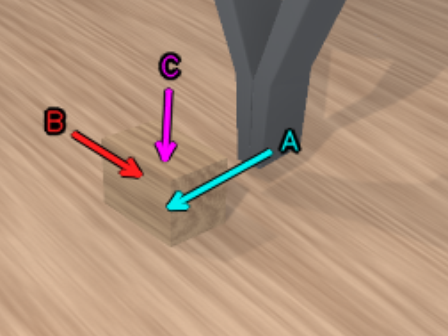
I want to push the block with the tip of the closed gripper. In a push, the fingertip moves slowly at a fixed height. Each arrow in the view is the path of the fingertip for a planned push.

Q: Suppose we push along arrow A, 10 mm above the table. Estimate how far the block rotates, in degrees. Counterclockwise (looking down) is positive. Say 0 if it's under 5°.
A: -61
